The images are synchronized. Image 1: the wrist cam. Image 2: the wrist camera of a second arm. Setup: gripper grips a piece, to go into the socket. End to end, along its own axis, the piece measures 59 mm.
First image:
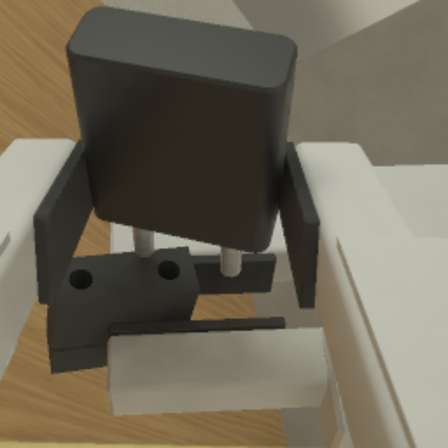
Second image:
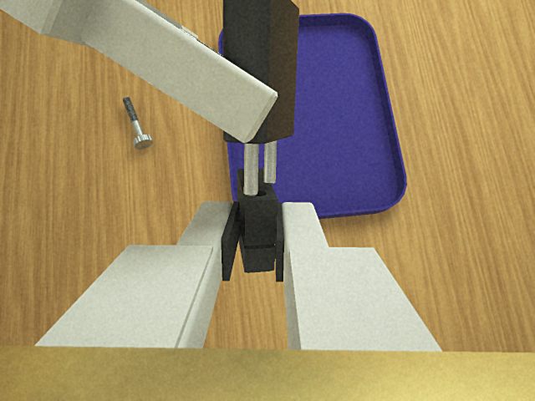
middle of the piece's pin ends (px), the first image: (187, 259)
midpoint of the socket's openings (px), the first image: (125, 274)
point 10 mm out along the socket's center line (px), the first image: (131, 247)
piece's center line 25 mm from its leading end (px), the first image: (185, 185)
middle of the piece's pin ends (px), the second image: (260, 188)
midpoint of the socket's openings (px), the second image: (255, 182)
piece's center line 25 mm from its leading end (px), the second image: (262, 113)
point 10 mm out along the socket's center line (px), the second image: (256, 157)
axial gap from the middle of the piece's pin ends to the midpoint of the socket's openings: 3.4 mm
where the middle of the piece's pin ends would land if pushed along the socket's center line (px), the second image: (260, 197)
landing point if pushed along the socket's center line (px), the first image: (184, 268)
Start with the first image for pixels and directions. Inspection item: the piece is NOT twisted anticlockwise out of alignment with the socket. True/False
True
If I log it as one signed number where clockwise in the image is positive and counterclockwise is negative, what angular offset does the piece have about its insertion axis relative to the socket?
29°
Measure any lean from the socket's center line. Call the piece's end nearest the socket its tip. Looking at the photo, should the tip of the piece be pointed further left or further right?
It should be pointed further left.
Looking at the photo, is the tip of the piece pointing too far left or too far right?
It's pointing too far right.
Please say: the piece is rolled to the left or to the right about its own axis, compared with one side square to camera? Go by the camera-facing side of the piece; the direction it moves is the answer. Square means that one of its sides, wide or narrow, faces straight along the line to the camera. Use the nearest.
left
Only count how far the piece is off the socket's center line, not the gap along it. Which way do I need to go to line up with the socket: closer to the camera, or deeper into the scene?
Closer to the camera.
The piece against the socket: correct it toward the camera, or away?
toward the camera
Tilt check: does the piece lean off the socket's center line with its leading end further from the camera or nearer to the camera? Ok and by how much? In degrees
3 degrees further
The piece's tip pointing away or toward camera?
away
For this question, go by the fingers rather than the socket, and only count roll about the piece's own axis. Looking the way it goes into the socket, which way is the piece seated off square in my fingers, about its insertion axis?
Clockwise
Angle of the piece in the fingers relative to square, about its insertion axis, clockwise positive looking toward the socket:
+14°
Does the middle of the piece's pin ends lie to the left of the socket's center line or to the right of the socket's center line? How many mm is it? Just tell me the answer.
12.0 mm right
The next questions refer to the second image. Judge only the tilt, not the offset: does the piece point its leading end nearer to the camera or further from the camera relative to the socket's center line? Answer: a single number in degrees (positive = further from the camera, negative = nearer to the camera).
-10
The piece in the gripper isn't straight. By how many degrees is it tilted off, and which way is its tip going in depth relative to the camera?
10°, tip toward the camera
